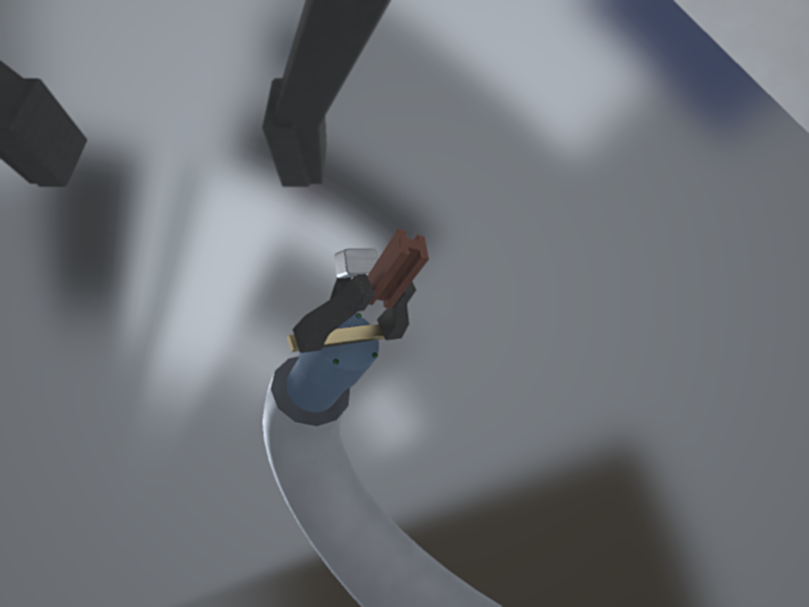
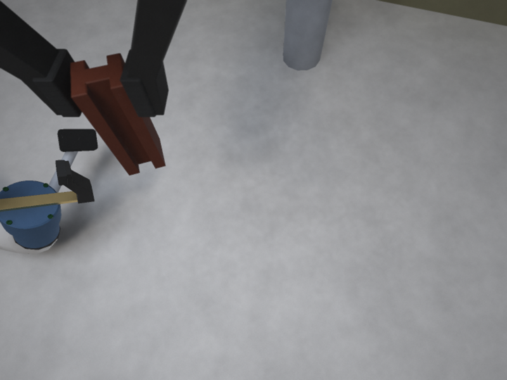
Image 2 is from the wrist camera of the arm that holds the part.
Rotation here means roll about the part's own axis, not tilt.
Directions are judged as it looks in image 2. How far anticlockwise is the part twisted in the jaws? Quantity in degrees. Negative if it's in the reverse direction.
+18.1
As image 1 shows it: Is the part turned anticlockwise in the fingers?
no
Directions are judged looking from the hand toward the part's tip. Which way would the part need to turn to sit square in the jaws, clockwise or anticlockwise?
clockwise
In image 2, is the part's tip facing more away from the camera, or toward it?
away
